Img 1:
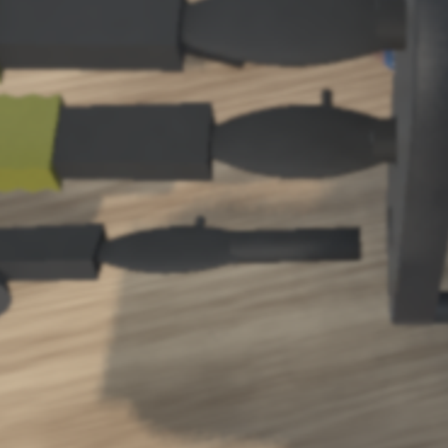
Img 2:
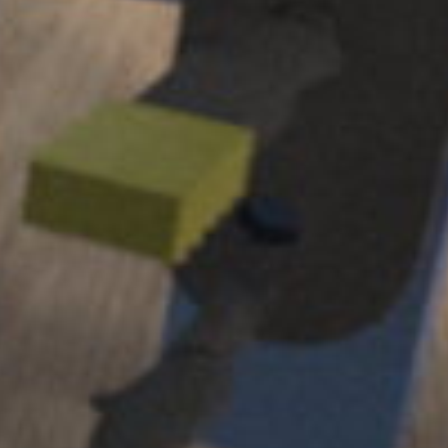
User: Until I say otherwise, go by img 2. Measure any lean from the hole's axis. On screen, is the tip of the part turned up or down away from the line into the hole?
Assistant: up
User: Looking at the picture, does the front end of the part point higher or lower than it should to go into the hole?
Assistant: higher
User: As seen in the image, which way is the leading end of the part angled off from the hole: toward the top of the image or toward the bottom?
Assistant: top
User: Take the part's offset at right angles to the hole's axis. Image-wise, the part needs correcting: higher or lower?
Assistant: Higher
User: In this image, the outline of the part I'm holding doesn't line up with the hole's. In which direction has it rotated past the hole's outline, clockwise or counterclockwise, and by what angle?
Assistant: Counterclockwise, 23°.
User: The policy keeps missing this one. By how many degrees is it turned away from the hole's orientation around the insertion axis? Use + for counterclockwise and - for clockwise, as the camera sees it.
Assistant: 23°
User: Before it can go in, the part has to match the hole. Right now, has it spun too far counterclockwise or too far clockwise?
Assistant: counterclockwise
